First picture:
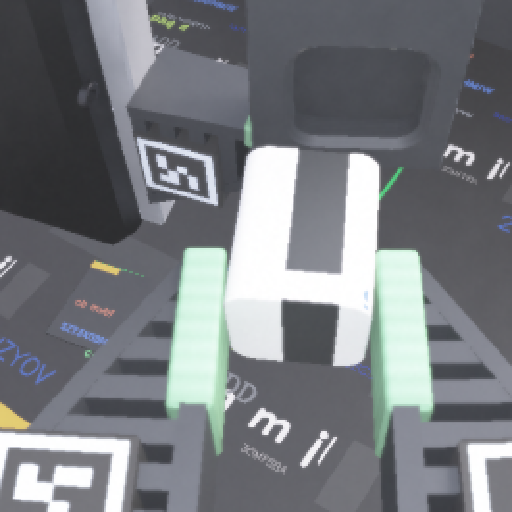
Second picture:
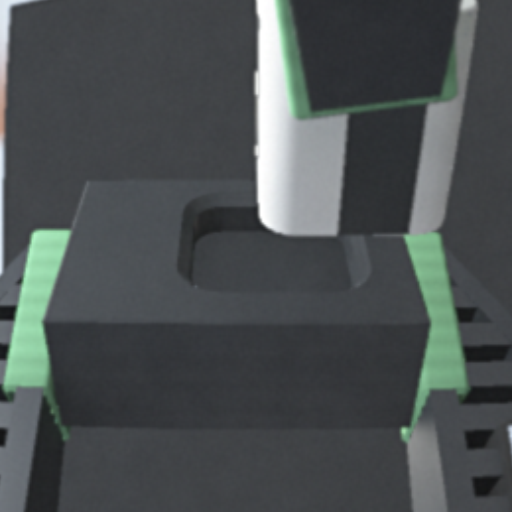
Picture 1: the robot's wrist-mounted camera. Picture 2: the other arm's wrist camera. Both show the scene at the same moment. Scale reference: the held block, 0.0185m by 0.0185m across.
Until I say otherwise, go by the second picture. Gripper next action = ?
Tilt the held block's tail end 5 degrees to the far side, pivoting on its leading end. Shift the held block 7.8 mm left and 5.9 mm to the far side. Then slide it straight in.
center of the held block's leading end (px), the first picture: (312,189)
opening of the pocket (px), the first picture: (359,101)
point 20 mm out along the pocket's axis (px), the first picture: (364,215)
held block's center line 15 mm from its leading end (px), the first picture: (302,279)
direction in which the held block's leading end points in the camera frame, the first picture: [0.09, -0.86, 0.50]
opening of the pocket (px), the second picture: (272,237)
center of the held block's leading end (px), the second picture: (345,184)
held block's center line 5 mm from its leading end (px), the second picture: (349,143)
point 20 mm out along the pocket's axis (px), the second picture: (277,79)
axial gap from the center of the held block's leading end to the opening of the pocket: 10.9 mm
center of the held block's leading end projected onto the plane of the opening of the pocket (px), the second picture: (338,269)
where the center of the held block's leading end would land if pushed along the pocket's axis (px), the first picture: (312,131)
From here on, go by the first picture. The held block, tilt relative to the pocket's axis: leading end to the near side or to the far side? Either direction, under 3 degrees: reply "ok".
ok
